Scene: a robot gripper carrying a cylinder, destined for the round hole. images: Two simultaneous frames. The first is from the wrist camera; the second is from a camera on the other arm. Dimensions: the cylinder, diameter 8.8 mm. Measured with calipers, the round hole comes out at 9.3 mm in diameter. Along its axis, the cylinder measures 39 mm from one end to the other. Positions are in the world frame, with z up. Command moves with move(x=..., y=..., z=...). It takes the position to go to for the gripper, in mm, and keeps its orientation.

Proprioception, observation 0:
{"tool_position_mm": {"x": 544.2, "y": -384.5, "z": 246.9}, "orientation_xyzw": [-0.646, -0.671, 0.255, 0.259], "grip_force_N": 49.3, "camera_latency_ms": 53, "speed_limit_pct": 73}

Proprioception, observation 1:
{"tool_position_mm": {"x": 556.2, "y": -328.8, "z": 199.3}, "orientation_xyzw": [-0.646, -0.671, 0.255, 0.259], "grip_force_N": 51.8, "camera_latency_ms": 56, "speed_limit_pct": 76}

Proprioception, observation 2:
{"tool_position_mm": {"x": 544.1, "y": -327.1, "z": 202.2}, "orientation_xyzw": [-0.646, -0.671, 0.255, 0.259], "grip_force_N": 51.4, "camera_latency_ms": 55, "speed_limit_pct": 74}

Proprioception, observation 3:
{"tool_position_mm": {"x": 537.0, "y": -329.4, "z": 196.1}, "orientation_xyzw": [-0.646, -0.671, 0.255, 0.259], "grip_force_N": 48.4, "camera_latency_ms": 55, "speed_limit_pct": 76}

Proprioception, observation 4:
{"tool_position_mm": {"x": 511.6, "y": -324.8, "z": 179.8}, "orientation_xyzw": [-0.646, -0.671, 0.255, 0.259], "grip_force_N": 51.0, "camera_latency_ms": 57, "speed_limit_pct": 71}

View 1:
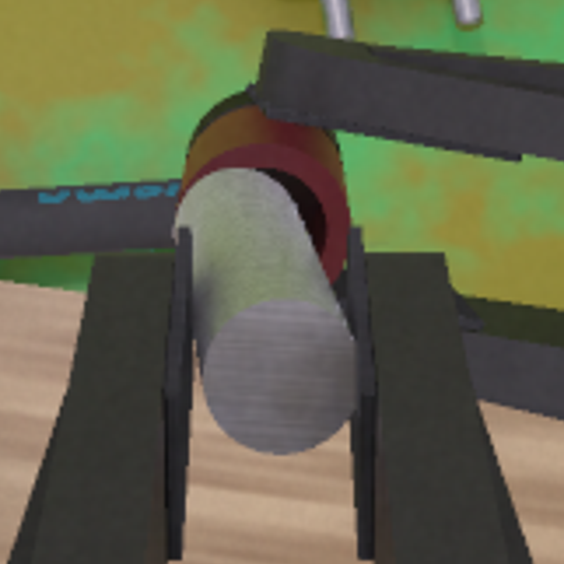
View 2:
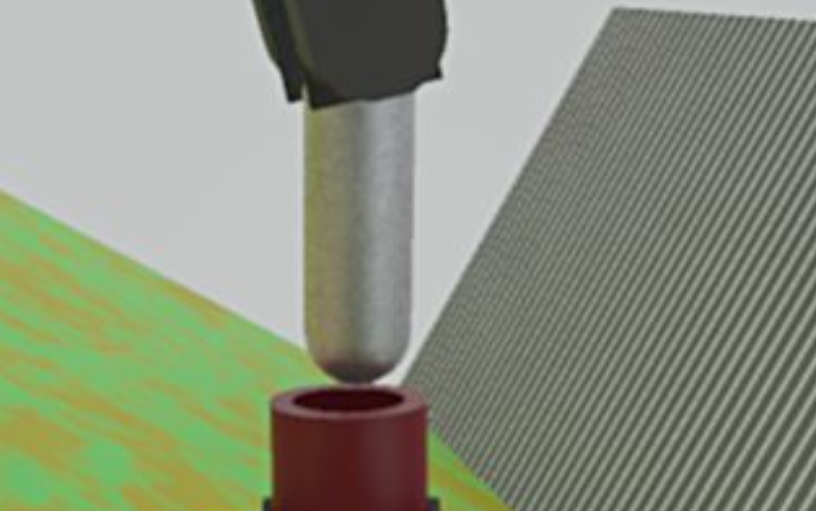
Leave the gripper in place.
move(x=511.6, y=-324.8, z=179.8)

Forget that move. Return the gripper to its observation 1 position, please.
move(x=556.2, y=-328.8, z=199.3)

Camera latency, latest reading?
57 ms
